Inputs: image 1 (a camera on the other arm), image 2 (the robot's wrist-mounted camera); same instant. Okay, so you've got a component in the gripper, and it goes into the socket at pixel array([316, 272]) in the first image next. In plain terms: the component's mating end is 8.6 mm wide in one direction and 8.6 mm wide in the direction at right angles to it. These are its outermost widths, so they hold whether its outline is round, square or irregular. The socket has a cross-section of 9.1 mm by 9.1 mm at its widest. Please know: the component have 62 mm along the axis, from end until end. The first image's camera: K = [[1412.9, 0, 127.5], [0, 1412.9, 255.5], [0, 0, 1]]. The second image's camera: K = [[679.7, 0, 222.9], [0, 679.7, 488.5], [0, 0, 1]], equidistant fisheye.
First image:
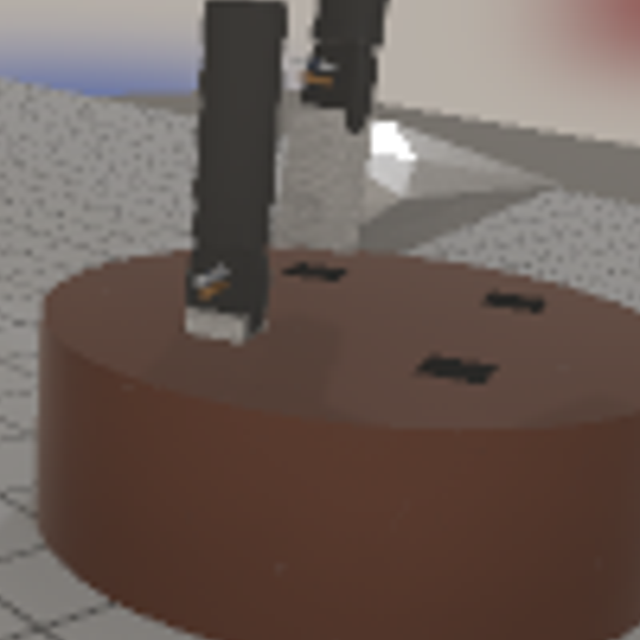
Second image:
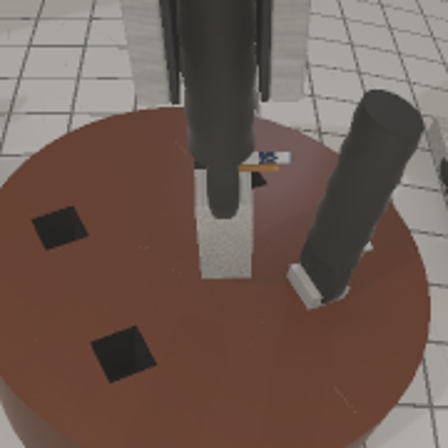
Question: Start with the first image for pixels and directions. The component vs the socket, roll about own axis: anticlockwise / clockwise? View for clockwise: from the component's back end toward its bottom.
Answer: clockwise
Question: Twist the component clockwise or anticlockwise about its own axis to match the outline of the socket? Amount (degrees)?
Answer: 26° anticlockwise
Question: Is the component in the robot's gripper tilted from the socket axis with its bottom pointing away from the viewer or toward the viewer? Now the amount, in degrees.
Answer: 9° toward
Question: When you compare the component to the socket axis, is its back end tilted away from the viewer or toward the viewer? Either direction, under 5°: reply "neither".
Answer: away
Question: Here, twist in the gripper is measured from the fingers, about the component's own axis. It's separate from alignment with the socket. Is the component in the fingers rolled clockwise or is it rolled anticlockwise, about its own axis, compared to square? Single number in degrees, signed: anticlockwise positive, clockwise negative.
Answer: 0
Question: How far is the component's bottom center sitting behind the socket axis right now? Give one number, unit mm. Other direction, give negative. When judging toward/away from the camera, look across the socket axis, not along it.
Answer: -23.0
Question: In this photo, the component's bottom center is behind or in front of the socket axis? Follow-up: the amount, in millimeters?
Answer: 23.0 mm in front
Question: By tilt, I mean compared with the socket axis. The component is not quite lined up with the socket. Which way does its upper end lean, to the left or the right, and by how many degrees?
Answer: To the right, 4°
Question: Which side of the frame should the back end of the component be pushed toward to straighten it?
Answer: Left
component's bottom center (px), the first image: [313, 247]
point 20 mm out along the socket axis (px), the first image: [325, 151]
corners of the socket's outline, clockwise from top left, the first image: [280, 273], [298, 262], [351, 270], [334, 281]
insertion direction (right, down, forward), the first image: [-0.05, 0.97, 0.23]
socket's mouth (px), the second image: [123, 353]
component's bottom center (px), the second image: [225, 259]
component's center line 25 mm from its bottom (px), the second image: [222, 163]
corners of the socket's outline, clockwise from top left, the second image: [89, 342], [136, 325], [157, 365], [109, 383]
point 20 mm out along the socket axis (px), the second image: [125, 287]
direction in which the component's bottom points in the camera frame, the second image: [0.02, 0.27, 0.96]
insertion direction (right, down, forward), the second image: [-0.14, 0.33, 0.93]
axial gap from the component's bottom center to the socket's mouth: 9.2 mm
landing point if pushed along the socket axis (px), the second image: [218, 288]
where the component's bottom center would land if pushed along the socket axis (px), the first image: [308, 307]
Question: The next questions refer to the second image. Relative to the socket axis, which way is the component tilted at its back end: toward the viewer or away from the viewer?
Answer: toward
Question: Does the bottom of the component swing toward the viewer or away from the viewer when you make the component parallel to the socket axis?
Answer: toward
